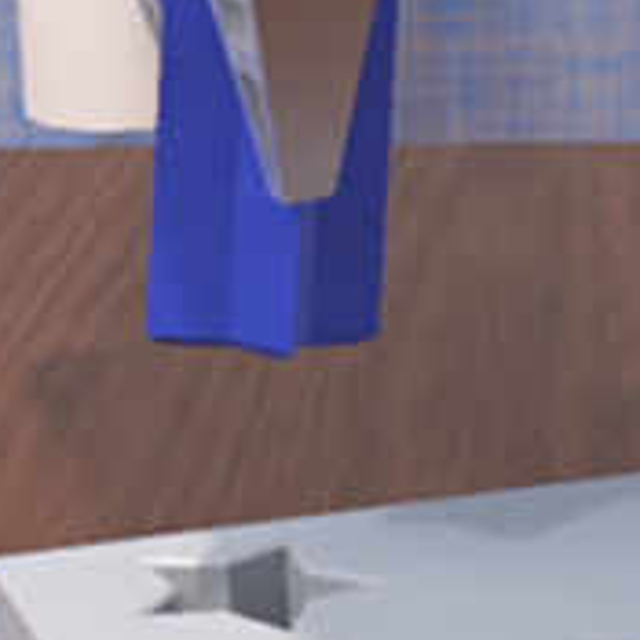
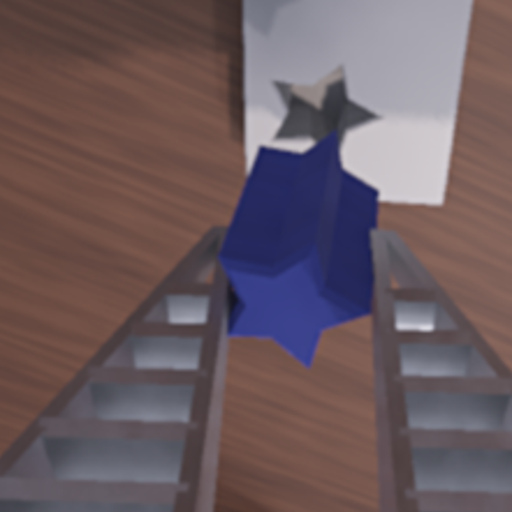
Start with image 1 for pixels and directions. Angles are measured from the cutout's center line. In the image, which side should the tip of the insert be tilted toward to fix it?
Right
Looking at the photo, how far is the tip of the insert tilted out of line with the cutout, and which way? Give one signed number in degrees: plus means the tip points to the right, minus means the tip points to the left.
-5.3°
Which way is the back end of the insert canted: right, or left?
It's canted right.
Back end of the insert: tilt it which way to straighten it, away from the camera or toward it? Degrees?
Toward the camera, 5.0°
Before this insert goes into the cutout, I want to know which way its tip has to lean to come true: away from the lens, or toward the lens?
Away from the lens
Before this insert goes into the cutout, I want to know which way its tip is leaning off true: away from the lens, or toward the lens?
Toward the lens
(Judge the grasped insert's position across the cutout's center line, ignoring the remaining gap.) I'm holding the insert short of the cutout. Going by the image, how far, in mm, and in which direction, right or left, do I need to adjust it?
1 mm, left
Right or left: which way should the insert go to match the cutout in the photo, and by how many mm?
Left, 1 mm
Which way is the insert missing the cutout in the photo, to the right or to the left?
It's missing it to the right.
